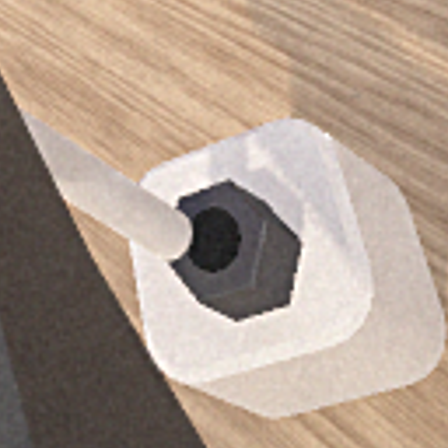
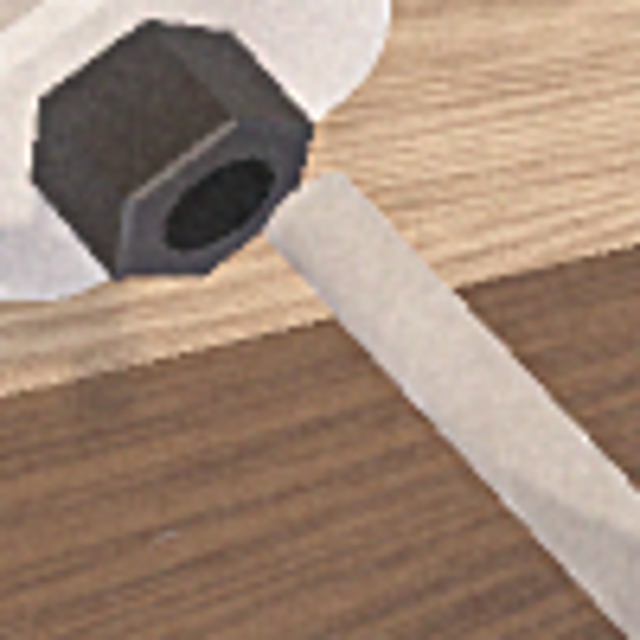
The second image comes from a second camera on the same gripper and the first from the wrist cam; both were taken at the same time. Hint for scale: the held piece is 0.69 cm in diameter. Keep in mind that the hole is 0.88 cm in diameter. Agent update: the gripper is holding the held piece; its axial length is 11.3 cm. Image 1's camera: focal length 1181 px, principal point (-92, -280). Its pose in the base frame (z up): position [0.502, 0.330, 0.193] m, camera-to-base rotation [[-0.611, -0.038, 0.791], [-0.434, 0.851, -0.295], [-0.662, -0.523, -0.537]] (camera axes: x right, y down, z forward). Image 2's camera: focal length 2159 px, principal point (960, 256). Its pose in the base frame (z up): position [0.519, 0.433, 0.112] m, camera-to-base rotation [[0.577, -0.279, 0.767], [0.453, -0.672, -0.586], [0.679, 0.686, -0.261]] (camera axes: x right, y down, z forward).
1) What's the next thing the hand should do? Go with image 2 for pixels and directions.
Swing the held piece's tail end 5° towards the camera, pivoting on its tip. Shift the held piece 4.4 mm left and 0.9 mm towards the camera. Then guide it straight in.
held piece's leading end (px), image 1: (170, 235)
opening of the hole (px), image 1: (212, 239)
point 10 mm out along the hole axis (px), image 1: (174, 218)
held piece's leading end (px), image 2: (306, 207)
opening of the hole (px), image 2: (219, 205)
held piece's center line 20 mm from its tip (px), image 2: (493, 411)
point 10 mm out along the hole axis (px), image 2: (305, 304)
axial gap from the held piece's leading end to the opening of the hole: 3.9 mm
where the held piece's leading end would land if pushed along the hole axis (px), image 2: (273, 170)
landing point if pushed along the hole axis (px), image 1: (185, 243)
